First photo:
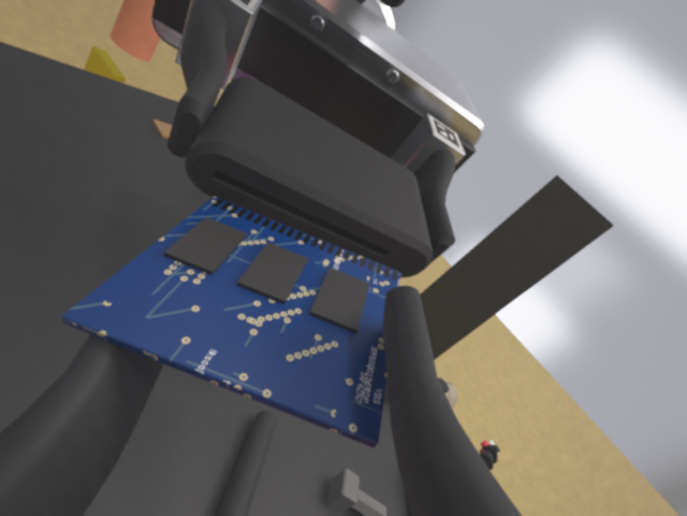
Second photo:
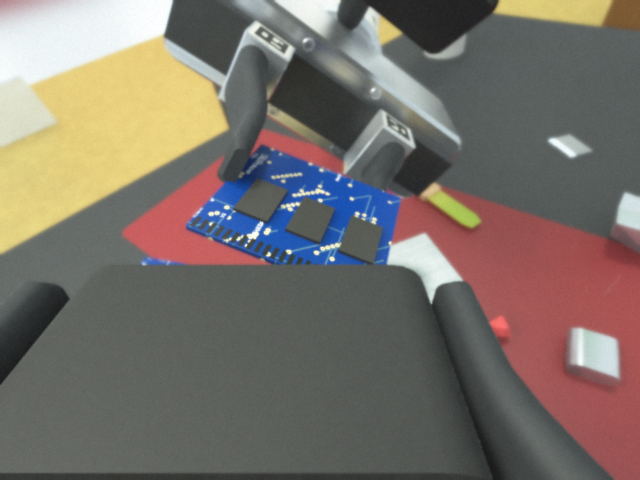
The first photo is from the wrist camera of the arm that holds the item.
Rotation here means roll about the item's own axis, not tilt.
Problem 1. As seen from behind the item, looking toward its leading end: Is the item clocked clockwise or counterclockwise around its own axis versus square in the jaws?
Clockwise

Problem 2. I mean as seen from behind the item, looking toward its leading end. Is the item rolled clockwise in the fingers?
Yes

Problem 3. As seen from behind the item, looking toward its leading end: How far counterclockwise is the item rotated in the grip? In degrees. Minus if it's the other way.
-19

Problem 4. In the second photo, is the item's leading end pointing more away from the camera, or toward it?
Toward
